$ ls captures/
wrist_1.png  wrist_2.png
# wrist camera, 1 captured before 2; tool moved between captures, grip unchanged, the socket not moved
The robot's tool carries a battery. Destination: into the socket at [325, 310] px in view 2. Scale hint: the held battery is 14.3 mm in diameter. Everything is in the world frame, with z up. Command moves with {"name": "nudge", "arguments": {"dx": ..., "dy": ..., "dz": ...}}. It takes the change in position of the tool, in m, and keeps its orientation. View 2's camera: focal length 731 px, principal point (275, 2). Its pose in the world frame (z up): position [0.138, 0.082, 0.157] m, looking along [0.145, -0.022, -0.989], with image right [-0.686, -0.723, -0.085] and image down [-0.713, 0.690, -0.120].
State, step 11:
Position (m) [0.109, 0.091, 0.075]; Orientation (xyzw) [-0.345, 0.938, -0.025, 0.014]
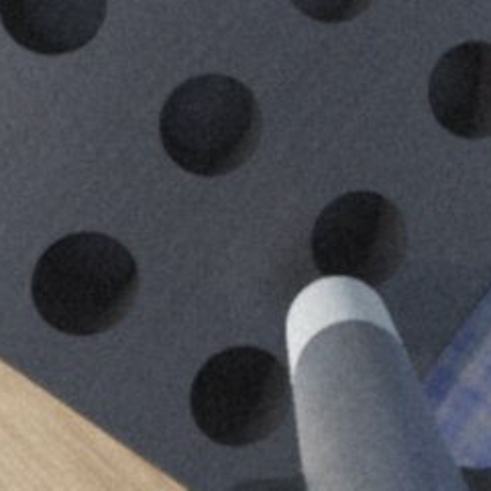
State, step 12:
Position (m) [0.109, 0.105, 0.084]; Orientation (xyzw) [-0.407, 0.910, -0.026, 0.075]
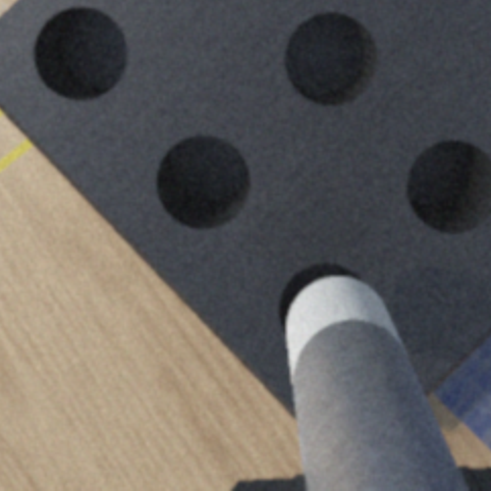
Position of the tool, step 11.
[0.109, 0.091, 0.075]
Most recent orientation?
[-0.407, 0.910, -0.026, 0.075]
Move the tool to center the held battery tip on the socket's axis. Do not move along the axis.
{"name": "nudge", "arguments": {"dx": -0.003, "dy": 0.003, "dz": 0.000}}
